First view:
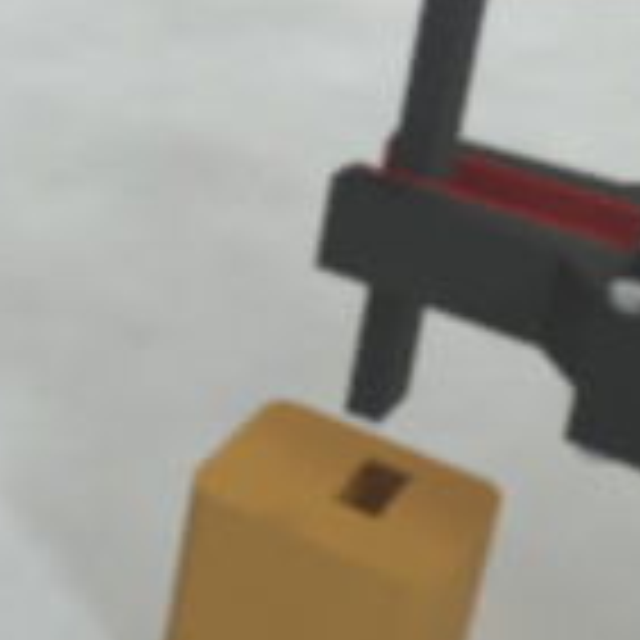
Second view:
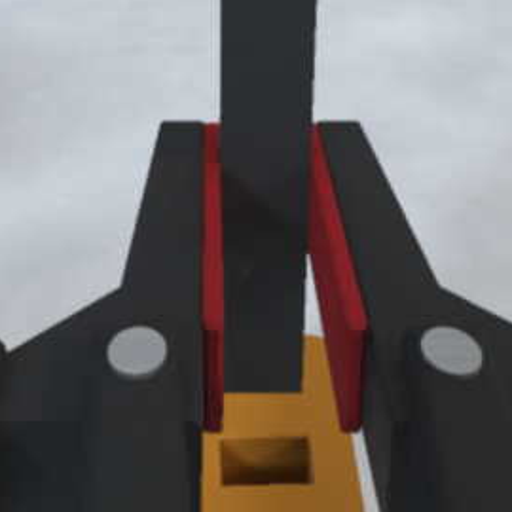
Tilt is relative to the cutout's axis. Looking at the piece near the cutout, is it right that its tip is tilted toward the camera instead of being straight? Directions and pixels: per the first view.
Yes

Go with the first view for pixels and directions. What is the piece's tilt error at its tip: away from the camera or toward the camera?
The tip is off by 3° toward the camera.

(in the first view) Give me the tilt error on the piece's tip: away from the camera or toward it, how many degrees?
Toward the camera, 3°

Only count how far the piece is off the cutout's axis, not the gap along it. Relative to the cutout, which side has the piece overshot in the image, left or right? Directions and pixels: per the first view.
Left

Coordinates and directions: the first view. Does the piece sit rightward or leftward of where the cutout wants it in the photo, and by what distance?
Leftward, 1.7 mm

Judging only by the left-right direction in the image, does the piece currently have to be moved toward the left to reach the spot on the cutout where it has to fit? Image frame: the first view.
No
